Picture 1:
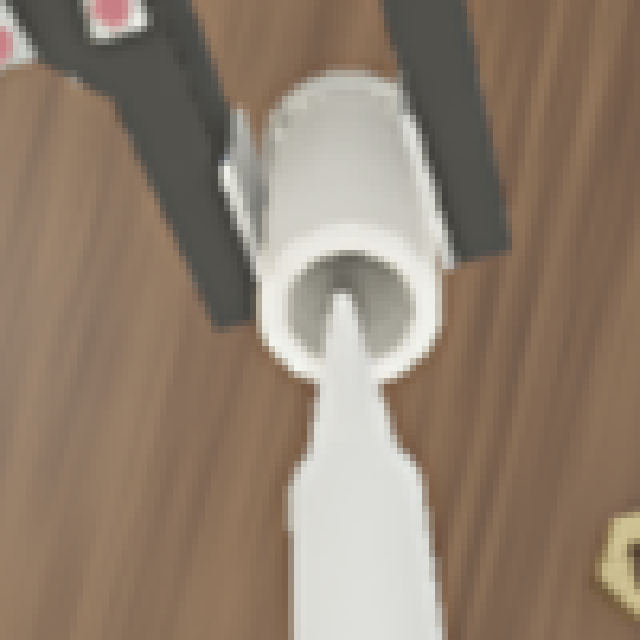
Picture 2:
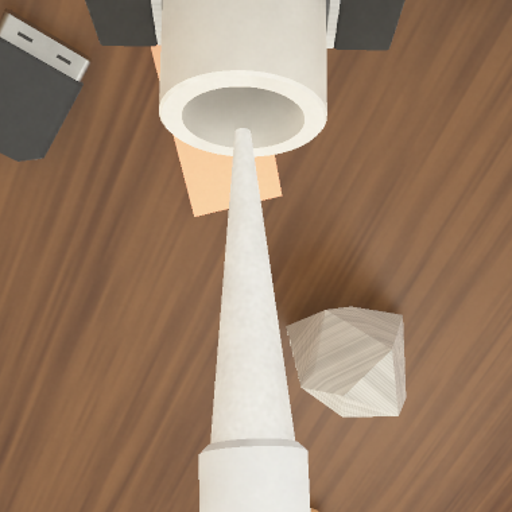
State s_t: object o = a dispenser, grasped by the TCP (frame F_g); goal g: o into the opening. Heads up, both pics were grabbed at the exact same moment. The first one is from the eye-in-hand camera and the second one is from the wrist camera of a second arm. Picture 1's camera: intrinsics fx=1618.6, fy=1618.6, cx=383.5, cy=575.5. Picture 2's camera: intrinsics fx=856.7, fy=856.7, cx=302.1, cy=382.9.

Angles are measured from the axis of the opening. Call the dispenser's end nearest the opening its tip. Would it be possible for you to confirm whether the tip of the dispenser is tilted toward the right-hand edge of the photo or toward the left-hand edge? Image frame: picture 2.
It is tilted toward the left-hand edge.
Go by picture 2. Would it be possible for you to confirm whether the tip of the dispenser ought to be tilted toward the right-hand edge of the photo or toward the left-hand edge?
It ought to be tilted toward the right-hand edge.
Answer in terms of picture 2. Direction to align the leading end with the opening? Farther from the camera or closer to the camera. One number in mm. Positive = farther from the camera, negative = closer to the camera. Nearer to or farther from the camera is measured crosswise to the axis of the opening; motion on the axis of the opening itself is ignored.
3
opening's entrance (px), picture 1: [349, 310]
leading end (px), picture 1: [341, 300]
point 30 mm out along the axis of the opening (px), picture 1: [350, 445]
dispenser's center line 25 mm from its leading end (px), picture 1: [350, 409]
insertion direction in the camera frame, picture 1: [-0.02, -0.61, 0.79]
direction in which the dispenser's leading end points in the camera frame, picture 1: [-0.06, -0.60, 0.80]
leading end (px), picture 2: [242, 131]
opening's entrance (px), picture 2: [243, 119]
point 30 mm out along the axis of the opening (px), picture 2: [241, 341]
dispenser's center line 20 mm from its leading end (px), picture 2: [247, 282]
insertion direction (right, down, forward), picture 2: [0.00, -0.98, 0.20]
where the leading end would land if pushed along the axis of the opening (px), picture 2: [243, 106]
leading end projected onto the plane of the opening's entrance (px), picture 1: [341, 287]
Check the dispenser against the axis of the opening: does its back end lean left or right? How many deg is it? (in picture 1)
2° right
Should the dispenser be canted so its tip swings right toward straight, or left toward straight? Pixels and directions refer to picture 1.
Right
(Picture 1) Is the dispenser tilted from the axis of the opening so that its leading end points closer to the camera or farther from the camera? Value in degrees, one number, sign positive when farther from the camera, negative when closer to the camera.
1
